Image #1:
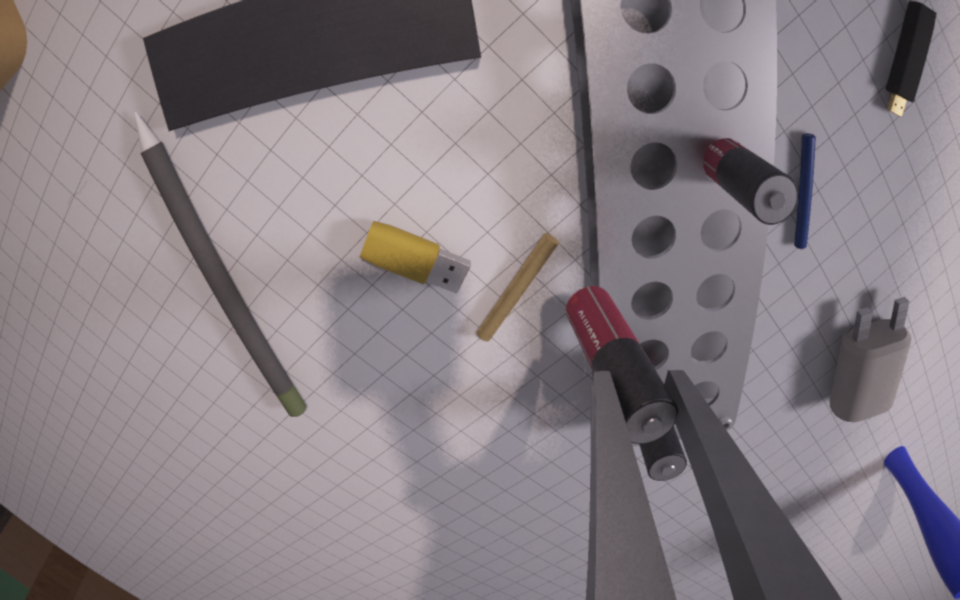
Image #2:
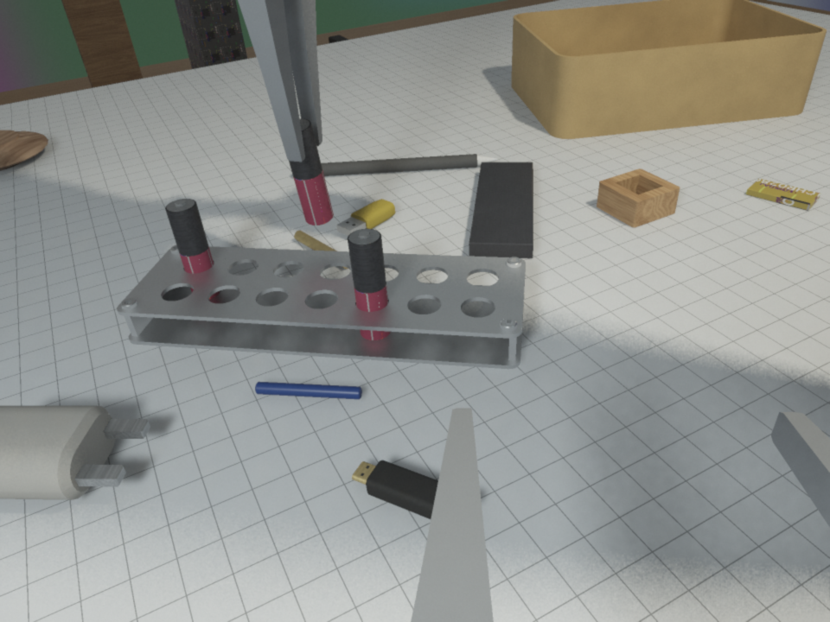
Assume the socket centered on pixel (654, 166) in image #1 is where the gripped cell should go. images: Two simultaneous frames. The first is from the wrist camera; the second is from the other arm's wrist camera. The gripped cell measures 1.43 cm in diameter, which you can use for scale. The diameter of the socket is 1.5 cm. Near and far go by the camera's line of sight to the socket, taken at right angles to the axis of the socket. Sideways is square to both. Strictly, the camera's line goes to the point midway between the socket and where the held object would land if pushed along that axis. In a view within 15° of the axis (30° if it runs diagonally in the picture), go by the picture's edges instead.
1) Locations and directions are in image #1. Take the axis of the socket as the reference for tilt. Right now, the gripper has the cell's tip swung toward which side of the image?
Left
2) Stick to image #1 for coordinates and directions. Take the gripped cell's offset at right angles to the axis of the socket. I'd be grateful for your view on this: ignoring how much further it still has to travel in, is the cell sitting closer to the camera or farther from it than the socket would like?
farther
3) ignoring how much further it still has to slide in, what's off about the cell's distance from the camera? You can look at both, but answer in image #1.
it's too far
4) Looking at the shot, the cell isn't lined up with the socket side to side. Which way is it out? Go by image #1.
Left
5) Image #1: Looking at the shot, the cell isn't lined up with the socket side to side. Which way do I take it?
Right
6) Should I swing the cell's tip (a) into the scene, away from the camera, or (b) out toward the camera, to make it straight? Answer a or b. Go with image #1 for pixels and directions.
a
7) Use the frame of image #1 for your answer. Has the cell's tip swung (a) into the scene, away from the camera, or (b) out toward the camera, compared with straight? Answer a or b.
b
